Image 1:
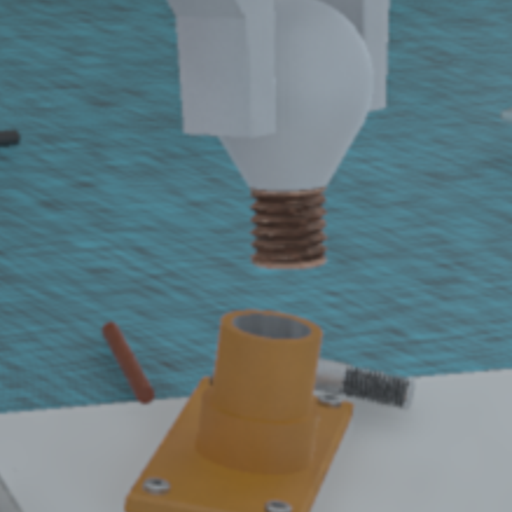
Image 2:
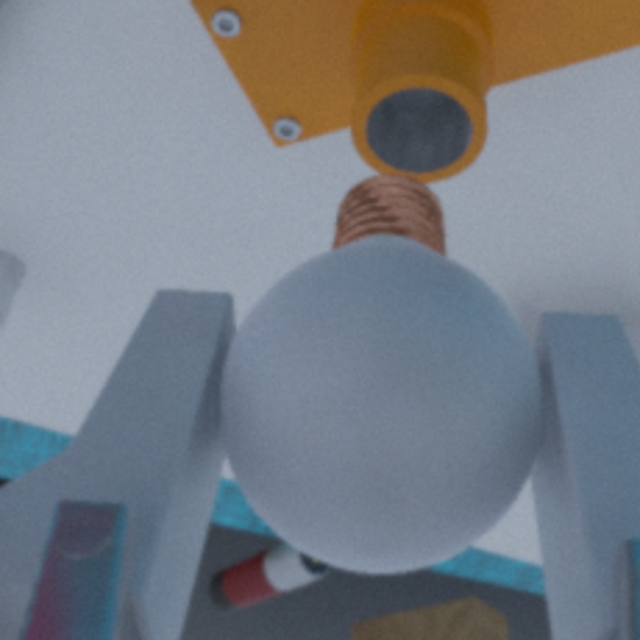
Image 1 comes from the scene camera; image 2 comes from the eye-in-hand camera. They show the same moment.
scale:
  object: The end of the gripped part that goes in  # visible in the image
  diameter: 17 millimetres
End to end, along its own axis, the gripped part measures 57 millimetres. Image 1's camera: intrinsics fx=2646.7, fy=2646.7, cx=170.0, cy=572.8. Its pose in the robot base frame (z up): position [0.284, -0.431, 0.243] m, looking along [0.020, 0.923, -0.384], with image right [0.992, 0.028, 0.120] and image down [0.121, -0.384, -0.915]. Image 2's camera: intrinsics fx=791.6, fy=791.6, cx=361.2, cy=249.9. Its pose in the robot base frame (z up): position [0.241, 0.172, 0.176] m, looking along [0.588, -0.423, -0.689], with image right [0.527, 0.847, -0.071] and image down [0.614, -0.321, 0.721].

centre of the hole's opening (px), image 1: (271, 326)
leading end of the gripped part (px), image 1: (289, 262)
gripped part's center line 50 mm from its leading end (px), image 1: (285, 28)
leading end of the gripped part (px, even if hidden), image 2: (390, 217)
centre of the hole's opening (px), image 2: (418, 132)
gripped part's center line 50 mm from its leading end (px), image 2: (375, 482)
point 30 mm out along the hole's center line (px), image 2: (413, 265)
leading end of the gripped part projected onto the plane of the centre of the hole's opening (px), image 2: (395, 150)
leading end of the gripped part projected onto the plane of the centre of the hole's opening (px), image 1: (278, 334)

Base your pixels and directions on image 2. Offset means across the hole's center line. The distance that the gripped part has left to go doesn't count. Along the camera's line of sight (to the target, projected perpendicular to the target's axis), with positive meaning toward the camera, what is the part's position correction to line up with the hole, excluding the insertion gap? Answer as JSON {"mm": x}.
{"mm": 4.1}

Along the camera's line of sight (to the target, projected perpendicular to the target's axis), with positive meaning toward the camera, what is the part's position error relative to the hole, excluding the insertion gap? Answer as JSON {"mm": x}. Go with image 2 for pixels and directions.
{"mm": -4.1}

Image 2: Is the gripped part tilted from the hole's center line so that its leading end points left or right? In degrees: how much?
left, 1°

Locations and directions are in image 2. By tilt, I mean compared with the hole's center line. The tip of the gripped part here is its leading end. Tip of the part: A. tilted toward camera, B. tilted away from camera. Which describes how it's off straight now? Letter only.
B

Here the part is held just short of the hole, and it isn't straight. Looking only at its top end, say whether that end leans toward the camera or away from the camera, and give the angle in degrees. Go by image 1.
Away from the camera, 6°

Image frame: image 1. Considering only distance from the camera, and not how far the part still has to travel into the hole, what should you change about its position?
Move it farther from the camera

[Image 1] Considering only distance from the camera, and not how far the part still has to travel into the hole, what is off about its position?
It is too close to the camera
